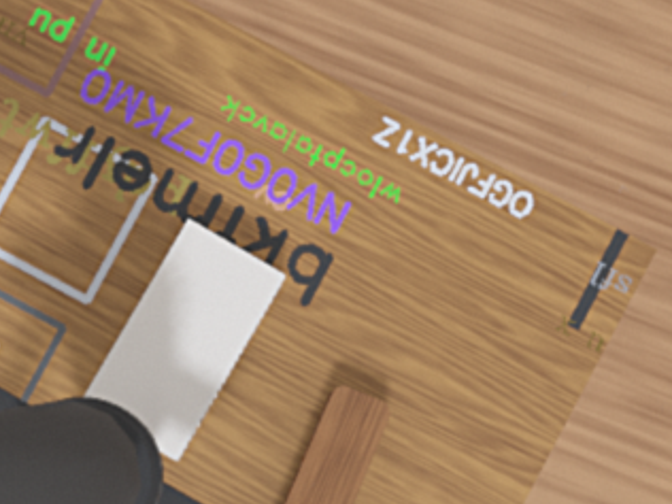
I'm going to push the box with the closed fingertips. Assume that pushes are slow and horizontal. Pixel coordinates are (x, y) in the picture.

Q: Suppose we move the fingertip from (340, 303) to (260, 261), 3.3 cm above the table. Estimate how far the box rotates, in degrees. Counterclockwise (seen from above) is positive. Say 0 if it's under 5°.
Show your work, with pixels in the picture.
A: In the picture, it goes mostly left.
The center of mass is at (183, 342).
The push's line passes above the center of mass.
Pushing left, above the center of mass, turns it counterclockwise.
Answer: 16
